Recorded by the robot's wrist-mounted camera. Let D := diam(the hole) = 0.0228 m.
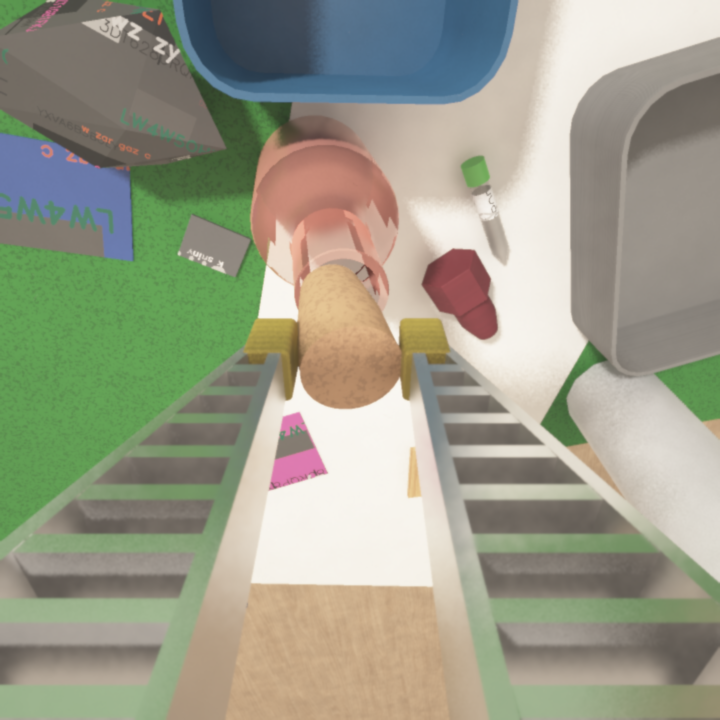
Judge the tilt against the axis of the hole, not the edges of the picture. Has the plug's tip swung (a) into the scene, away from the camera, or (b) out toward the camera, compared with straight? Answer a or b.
b
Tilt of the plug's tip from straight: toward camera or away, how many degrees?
Toward, 3°
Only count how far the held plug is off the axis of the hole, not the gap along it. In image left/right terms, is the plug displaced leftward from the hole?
Yes
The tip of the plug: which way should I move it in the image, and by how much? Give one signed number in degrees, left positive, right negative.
-2°
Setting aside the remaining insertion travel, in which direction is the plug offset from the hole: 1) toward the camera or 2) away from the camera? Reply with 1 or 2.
1
